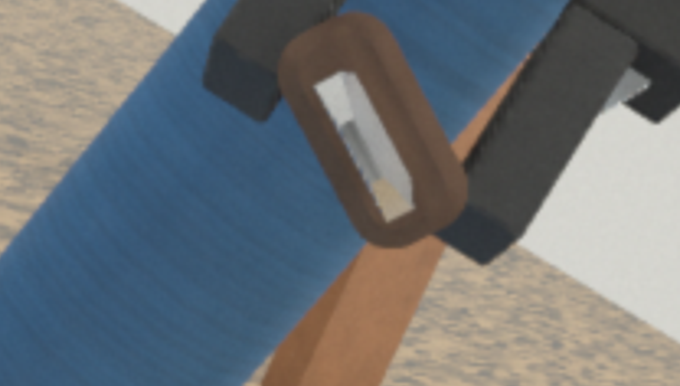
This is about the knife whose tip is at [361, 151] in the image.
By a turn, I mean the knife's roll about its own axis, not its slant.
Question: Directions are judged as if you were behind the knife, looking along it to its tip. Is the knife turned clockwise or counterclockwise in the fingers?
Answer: Counterclockwise
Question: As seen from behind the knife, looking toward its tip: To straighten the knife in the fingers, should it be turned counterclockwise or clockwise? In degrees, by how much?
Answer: 29° clockwise
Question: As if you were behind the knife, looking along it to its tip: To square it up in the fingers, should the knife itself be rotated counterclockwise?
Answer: No
